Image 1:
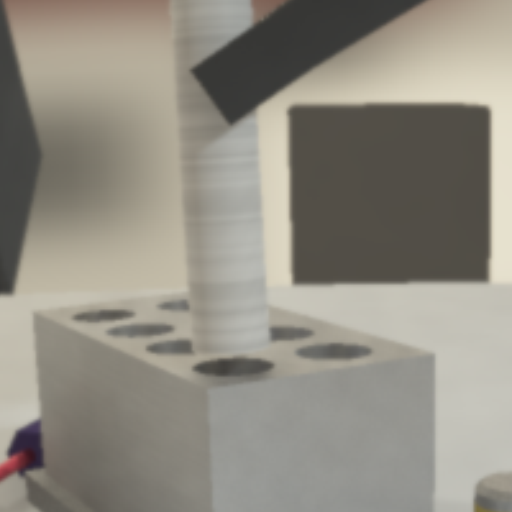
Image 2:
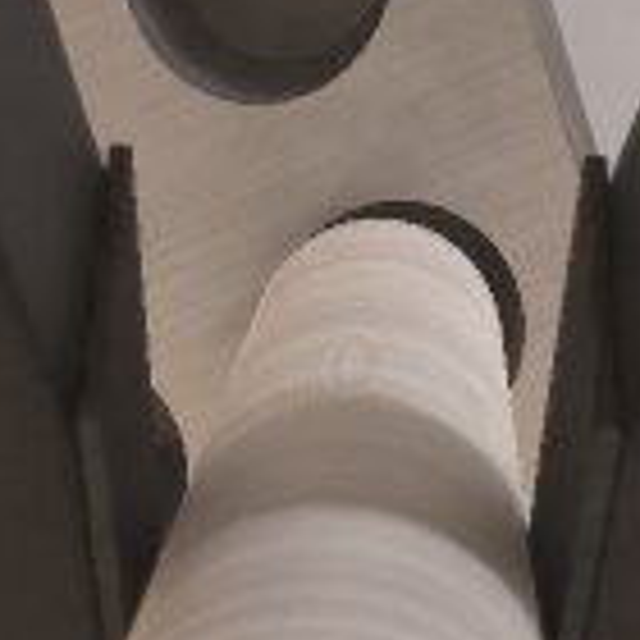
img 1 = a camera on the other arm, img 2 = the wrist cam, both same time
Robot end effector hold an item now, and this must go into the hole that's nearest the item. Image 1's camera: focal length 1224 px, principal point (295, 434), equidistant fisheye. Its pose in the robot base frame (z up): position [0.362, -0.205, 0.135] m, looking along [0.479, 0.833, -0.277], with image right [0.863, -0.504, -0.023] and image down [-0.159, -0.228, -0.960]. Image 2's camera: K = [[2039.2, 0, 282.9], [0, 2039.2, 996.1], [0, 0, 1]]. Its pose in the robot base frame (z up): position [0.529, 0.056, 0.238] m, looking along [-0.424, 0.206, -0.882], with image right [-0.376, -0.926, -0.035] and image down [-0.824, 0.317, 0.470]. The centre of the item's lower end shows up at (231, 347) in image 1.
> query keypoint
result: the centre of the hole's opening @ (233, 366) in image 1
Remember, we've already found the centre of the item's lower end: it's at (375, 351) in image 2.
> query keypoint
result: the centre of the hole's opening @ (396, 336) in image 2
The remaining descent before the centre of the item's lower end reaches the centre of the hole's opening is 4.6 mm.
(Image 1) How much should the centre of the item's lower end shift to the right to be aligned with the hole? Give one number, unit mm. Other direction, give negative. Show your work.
Tip at (231, 347), hole at (233, 366)
Gap along the axis ≈ 4.6 mm
Pushed straight in, it lands at (231, 365)
Its miss has a component of 1.8 px to the left
Scale that way ≈ 3.94 px/mm
Offset = 1.8 / 3.94 = 0.5 mm
Answer: 0.5
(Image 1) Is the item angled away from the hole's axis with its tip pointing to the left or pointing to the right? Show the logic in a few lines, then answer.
Tip at (231, 347)
50 mm back along its center line: (218, 149)
If it were straight, that would be at (224, 149)
The difference has a component of 5.5 px to the left
At about 4.05 px/mm, that's 5.5 / 4.05 = 1.4 mm
Its tail end leans asin(1.4 / 50) = 2° that way, so its tip points to the right
Answer: Right
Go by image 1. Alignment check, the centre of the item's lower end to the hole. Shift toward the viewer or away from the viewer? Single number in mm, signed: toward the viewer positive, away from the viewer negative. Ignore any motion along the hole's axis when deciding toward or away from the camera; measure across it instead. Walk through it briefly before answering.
Tip at (231, 347), hole at (233, 366)
Gap along the axis ≈ 4.6 mm
Pushed straight in, it lands at (231, 365)
Its miss has a component of 1.5 px away from the viewer
Scale that way ≈ 0.87 px/mm
Offset = 1.5 / 0.87 = 1.7 mm
Answer: 1.7
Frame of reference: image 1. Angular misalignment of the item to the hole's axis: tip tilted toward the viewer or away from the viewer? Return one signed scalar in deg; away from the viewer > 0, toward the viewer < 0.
-2
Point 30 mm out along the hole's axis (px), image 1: (229, 248)
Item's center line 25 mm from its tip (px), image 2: (366, 429)
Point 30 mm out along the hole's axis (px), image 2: (402, 417)
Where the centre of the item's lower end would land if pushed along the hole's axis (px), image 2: (375, 340)
